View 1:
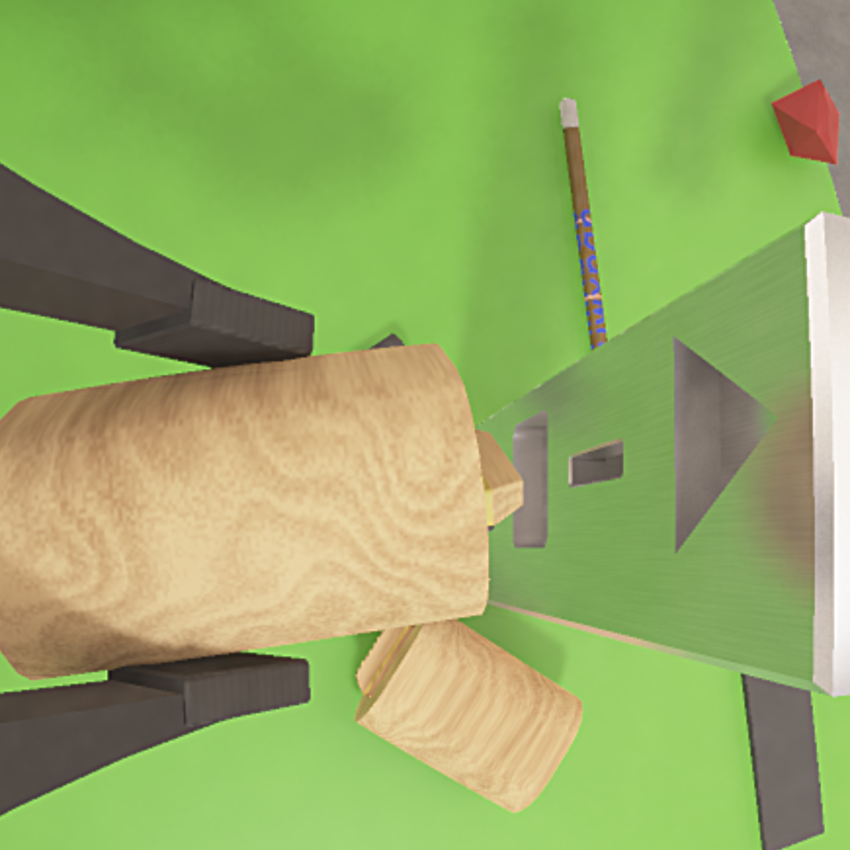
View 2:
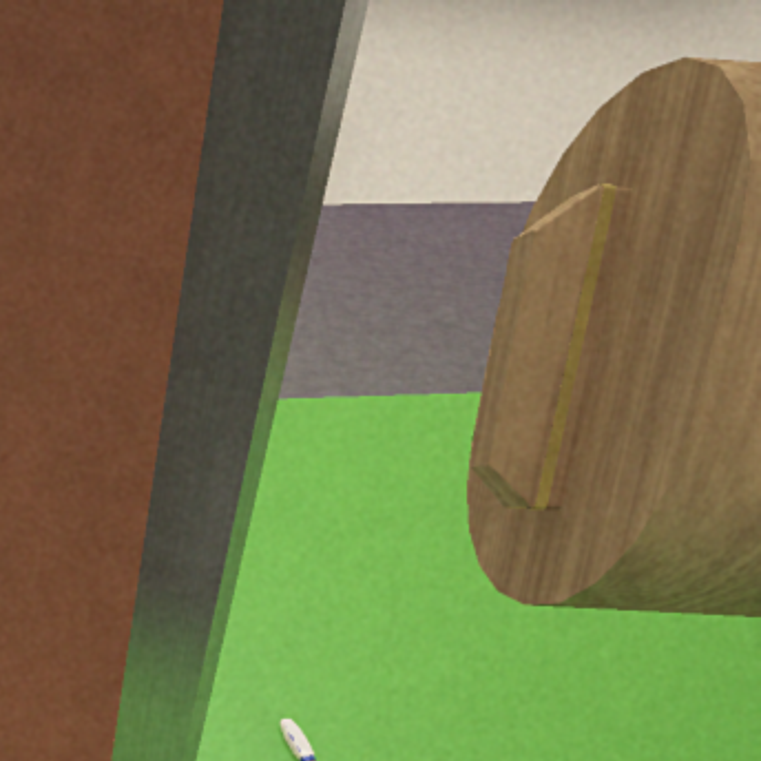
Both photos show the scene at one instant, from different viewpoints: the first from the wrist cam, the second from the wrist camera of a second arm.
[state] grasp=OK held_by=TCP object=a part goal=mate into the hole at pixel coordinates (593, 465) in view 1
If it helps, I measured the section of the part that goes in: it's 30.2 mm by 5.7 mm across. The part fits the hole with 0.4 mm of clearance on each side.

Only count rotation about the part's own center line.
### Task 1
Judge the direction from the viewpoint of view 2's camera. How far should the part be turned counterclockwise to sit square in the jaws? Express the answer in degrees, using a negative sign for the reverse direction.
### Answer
-26
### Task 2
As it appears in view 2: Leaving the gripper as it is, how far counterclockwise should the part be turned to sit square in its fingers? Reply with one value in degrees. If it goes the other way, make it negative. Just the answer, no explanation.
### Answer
-26
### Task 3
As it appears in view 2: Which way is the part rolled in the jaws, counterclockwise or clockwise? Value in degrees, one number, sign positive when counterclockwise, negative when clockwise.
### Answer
26
